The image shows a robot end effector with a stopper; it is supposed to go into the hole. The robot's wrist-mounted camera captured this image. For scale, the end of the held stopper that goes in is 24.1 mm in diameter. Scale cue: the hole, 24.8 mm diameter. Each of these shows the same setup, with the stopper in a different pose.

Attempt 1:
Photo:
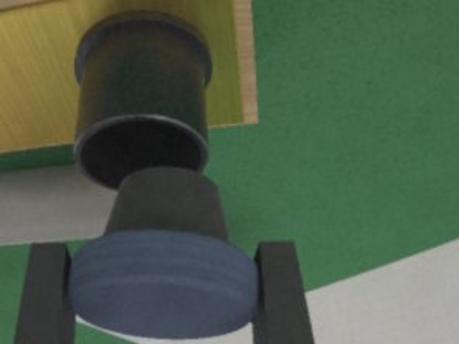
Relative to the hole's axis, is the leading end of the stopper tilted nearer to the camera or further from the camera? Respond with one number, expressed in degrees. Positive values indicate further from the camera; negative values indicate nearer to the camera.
-2
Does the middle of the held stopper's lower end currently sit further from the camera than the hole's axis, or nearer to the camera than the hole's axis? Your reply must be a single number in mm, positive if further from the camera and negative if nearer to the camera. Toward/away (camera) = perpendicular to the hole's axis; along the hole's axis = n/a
0
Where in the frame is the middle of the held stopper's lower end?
(169, 194)

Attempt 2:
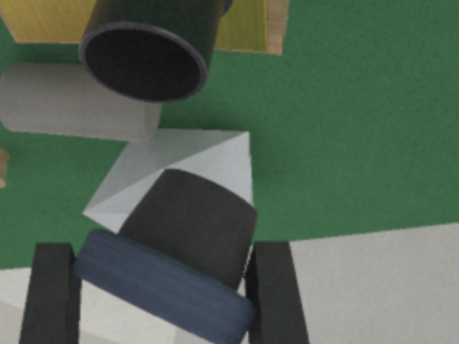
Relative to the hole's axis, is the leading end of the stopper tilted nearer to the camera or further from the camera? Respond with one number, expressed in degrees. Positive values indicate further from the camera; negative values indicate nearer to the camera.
-12
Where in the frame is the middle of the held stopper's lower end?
(210, 194)
